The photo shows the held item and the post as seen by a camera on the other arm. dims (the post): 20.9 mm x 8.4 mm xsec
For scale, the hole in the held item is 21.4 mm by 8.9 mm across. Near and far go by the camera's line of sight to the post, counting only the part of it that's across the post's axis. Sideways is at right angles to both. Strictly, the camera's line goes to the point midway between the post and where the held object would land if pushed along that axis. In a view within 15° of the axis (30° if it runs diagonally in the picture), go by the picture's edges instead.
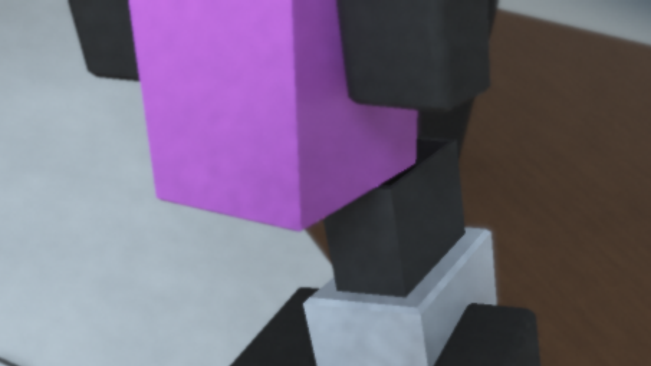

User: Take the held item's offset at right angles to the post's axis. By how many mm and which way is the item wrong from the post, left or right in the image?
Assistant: 9.5 mm left

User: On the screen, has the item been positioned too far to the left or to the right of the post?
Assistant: It has been positioned too far to the left.

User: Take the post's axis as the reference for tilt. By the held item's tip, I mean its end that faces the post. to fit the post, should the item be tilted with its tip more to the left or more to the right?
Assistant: right

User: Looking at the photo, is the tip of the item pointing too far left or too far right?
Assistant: It's pointing too far left.

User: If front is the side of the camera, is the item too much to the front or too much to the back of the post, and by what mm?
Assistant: Too much to the front, 11.8 mm.
